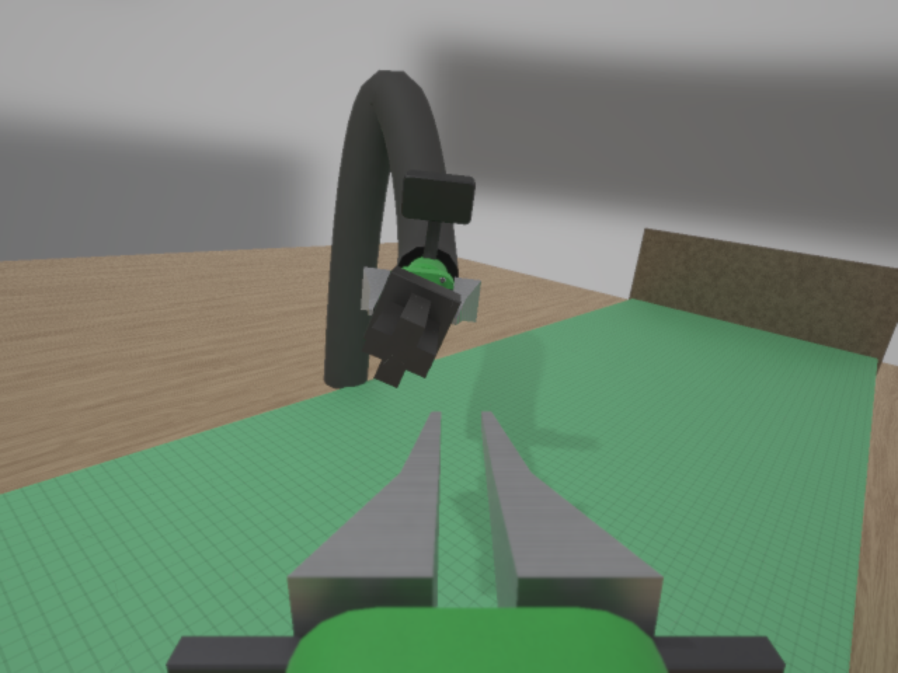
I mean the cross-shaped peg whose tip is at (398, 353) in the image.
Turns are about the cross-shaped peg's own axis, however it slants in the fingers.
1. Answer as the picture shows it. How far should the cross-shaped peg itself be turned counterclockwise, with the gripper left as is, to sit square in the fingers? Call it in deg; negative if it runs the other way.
18
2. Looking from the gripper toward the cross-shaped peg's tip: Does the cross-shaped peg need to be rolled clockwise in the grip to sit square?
yes
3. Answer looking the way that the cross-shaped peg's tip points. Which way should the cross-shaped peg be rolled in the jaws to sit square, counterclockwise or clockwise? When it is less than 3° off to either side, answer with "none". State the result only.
clockwise
